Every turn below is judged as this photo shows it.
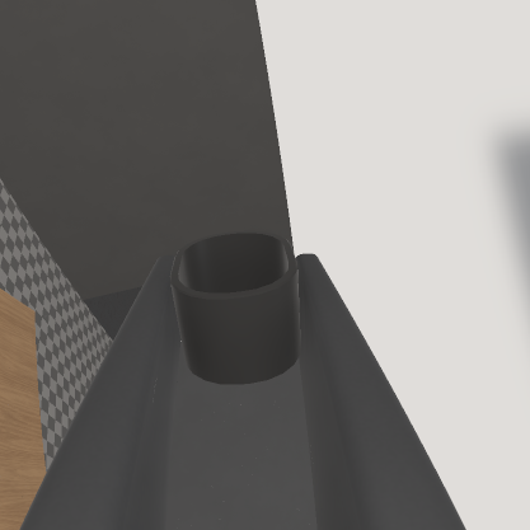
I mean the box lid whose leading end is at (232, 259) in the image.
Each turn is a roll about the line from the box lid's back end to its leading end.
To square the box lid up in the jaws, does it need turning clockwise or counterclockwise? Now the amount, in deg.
clockwise, 1 degree
